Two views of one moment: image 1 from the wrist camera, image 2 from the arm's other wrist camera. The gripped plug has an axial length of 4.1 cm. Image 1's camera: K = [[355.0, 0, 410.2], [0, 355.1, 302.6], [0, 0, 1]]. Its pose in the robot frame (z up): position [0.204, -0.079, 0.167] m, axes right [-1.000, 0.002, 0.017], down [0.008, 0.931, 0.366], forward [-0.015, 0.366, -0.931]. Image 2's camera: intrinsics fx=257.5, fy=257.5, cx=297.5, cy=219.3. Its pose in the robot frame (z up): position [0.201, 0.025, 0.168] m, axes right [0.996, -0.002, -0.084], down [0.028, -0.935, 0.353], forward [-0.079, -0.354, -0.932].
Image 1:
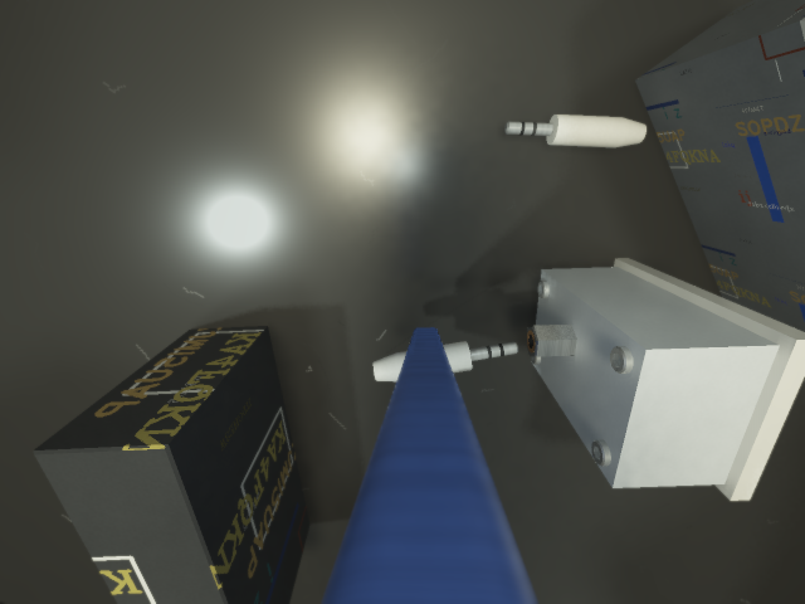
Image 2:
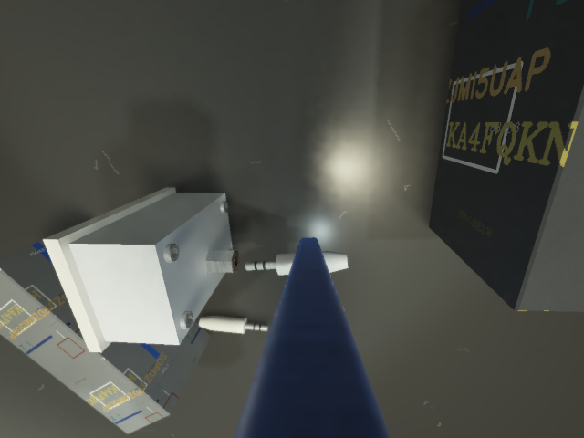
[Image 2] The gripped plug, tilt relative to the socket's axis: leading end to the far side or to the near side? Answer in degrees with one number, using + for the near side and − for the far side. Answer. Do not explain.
-6
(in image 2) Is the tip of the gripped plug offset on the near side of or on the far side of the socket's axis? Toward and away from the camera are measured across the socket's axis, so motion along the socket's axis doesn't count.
Near side
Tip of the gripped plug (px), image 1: (516, 347)
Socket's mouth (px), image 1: (530, 341)
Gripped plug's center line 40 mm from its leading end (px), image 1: (377, 370)
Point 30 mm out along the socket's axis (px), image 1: (428, 344)
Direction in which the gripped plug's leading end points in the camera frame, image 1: [0.99, -0.16, 0.02]
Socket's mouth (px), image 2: (236, 261)
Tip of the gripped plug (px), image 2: (246, 266)
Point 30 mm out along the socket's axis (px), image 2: (307, 262)
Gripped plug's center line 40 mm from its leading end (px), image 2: (345, 260)
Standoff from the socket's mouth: 5 mm
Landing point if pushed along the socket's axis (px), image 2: (233, 265)
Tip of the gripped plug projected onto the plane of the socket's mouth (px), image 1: (534, 346)
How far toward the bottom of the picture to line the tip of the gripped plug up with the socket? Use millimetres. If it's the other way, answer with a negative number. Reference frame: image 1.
-2
